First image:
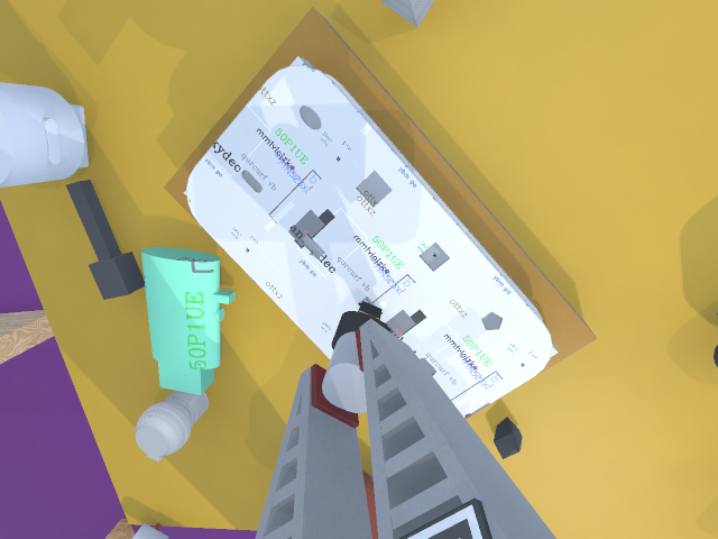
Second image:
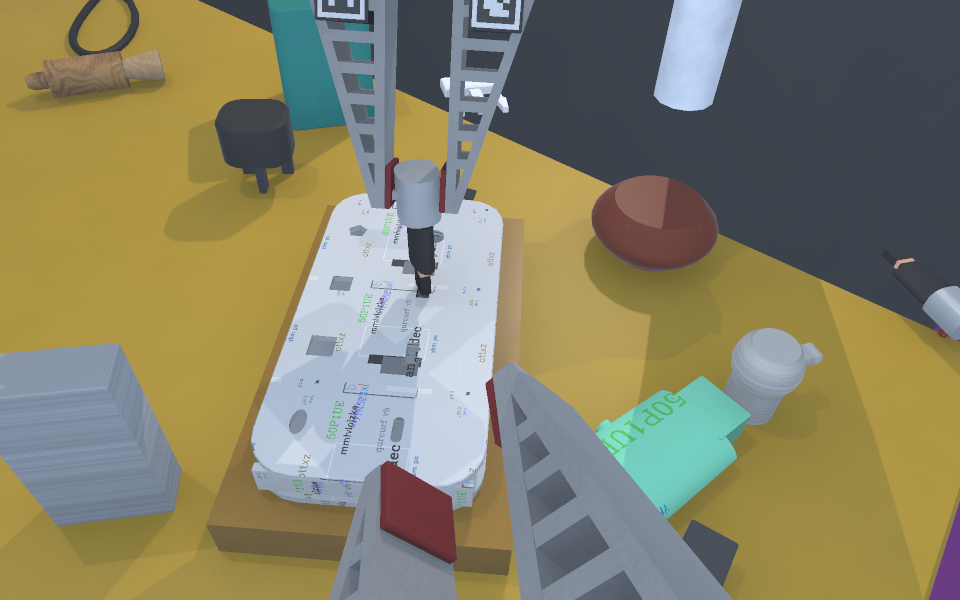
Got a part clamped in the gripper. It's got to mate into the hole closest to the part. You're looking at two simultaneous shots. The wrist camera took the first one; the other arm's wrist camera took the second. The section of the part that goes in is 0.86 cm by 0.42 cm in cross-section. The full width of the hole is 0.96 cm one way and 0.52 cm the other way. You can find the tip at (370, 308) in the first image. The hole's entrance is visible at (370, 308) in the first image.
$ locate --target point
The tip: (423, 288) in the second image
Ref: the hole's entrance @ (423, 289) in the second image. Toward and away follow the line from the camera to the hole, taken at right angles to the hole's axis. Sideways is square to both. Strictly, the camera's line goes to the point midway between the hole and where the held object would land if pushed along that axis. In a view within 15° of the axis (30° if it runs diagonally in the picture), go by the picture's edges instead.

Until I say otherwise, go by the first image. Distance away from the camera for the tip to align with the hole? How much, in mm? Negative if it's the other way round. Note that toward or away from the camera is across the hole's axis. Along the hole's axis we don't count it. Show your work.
The first image: tip at (370, 308), hole at (370, 308)
The second image: tip at (423, 288), hole at (423, 289)
Let g be the gap along the axis, d the offset away from the first image's camera, and s the offset to the right in the first image
s ≈ 0.1 mm
In the first image it looks 0.1 mm out along the axis: 0.42 g + 0.91 d = 0.1
In the second image it looks 0.4 mm out along the axis: 0.72 g + 0.21 d + 0.66 s = 0.4
Solving: g = 0.5 mm, d = -0.1 mm
So: 0.1
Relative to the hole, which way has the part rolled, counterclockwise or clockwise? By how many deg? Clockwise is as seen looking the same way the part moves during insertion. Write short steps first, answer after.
Across its tip, its midline runs from (361, 305) to (379, 312)
Matched to the hole, that would run from (363, 301) to (377, 315)
So it's rolled about 24° counterclockwise
So: counterclockwise, 24 degrees
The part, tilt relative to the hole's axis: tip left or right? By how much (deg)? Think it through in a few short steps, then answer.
Tip at (370, 308)
50 mm back along its center line: (353, 379)
If it were straight, that would be at (342, 375)
The difference has a component of 12.2 px right
At about 3.38 px/mm, that's 12.2 / 3.38 = 3.6 mm
Its rear end leans asin(3.6 / 50) = 4° that way, so its tip points left
So: left, 4 degrees
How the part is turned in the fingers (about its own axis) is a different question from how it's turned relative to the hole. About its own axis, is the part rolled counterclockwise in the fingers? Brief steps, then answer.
Across its tip, its midline runs from (361, 305) to (379, 312)
Square in the fingers, that would run from (363, 301) to (377, 315)
So it's rolled about 24° counterclockwise
So: yes
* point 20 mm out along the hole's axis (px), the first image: (361, 330)
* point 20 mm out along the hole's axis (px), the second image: (422, 252)
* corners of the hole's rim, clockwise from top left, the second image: (418, 281), (431, 282), (428, 298), (415, 297)
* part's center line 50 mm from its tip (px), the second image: (417, 181)
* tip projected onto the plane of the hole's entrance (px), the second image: (423, 289)
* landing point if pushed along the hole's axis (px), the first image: (370, 308)
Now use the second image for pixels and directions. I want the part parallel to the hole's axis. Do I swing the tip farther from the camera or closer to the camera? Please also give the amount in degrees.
farther, 4 degrees
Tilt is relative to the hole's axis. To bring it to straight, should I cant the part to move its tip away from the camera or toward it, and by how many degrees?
Tip away from the camera, 4°
